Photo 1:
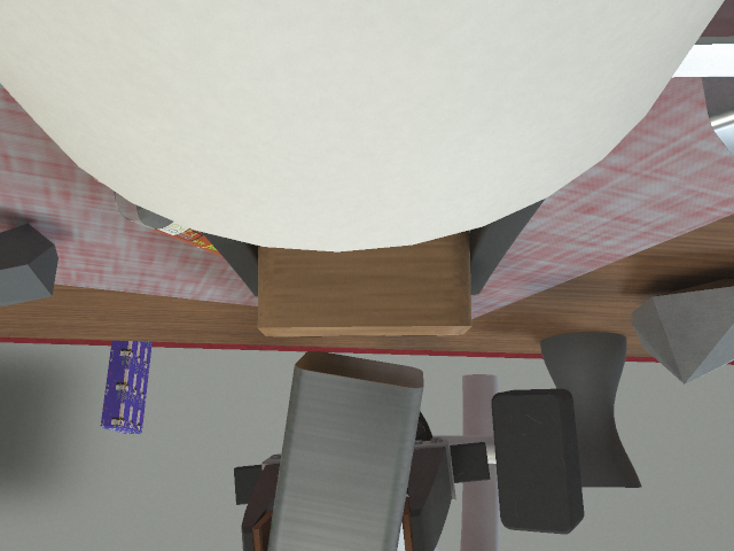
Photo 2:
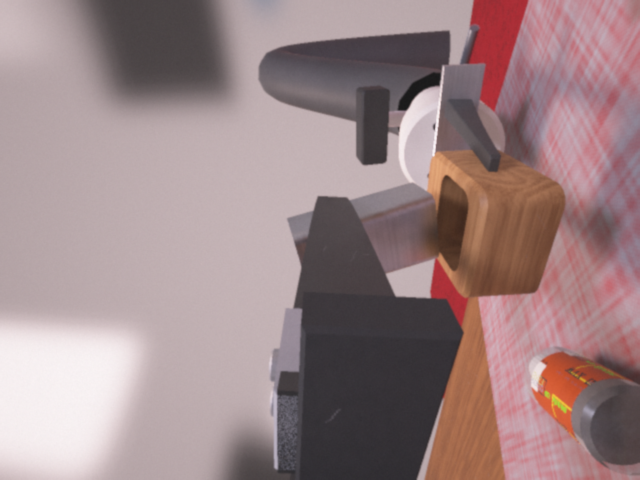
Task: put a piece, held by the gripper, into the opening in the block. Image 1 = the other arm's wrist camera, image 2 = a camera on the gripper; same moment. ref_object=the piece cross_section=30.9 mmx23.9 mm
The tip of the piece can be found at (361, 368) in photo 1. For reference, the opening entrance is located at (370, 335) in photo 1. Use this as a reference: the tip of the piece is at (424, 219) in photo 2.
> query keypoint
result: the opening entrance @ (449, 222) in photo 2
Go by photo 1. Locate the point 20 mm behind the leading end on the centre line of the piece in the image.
(349, 446)

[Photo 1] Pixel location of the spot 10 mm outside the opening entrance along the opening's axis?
(370, 374)

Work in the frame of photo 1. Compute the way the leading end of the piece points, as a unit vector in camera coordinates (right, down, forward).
[0.15, -0.99, -0.07]

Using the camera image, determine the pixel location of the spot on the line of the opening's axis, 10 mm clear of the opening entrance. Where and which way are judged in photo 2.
(426, 224)

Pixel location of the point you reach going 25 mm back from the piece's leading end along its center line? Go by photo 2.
(371, 235)

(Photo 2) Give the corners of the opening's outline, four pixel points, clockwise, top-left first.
(442, 170), (470, 196), (456, 277), (433, 242)

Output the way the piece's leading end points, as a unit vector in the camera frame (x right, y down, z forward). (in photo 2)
[0.96, -0.28, 0.08]

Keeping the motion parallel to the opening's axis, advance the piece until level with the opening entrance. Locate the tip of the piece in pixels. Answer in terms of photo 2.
(442, 218)

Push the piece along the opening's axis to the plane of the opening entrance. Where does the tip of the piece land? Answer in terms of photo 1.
(361, 335)

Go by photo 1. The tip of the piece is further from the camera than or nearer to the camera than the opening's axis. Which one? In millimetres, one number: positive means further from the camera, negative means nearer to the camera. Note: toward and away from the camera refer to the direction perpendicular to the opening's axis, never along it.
-8.1

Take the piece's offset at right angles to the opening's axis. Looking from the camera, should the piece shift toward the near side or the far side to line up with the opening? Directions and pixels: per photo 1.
Far side

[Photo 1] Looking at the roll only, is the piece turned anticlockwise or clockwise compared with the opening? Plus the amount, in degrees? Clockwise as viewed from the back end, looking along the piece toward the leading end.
3 degrees anticlockwise

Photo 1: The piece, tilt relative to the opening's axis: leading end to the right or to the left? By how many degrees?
9 degrees right

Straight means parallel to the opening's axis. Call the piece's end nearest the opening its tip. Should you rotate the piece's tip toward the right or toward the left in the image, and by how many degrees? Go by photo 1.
Toward the left, 9°

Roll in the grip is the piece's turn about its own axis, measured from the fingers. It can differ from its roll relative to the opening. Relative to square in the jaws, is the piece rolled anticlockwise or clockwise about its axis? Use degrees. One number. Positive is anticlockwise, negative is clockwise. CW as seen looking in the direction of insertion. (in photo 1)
+3

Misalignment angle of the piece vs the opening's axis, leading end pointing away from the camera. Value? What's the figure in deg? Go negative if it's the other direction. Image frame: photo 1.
-10

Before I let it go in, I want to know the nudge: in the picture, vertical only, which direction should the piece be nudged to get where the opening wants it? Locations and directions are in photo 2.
Down

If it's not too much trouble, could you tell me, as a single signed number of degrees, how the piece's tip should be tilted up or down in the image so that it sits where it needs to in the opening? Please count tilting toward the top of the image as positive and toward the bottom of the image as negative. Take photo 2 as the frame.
-13°

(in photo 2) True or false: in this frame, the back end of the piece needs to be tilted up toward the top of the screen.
True
